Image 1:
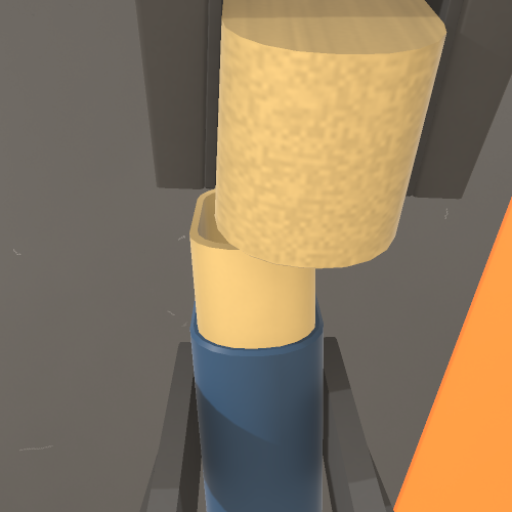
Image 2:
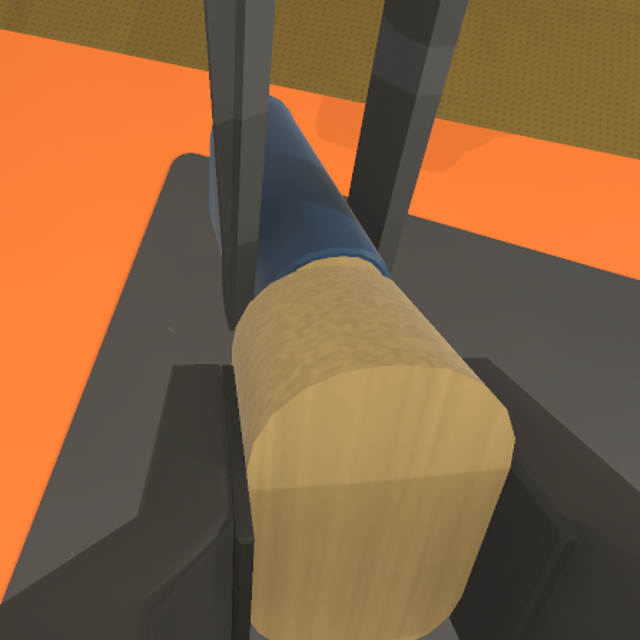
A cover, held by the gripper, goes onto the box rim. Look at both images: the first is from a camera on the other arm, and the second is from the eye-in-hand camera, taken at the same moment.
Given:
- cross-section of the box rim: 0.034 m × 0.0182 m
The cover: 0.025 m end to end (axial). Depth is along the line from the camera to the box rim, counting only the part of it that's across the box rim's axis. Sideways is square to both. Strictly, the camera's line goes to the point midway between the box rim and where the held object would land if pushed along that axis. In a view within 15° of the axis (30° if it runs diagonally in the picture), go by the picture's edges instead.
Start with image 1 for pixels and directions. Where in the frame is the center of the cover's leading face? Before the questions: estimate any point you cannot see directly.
(299, 187)
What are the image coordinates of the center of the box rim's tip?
(251, 211)
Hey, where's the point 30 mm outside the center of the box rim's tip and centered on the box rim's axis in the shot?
(242, 1)
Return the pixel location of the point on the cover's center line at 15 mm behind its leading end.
(312, 84)
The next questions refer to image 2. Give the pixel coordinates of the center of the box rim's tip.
(344, 406)
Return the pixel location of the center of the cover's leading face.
(315, 404)
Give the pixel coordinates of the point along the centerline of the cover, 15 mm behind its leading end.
(340, 473)
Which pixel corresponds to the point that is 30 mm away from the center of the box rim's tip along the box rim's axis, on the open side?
(419, 591)
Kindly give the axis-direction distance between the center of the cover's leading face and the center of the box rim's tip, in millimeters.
5
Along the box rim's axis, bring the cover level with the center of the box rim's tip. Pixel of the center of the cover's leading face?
(306, 378)
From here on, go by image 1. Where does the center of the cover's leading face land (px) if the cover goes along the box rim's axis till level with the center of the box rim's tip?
(299, 222)
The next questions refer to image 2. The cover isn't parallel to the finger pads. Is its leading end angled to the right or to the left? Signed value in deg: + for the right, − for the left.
0
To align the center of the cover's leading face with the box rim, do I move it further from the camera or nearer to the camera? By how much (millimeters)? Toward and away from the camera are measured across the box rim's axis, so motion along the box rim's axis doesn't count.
9 mm further
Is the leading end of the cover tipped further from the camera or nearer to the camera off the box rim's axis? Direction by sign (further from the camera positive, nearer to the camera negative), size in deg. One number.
16
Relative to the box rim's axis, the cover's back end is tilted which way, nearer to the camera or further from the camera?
Nearer
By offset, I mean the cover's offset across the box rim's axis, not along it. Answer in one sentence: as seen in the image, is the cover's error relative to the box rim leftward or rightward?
Its error is leftward.
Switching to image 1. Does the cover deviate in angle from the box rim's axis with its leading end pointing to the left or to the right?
Left
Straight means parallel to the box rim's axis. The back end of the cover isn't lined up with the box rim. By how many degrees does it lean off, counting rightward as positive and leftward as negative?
+6°
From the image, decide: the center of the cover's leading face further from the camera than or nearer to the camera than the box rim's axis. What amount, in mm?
7 mm nearer
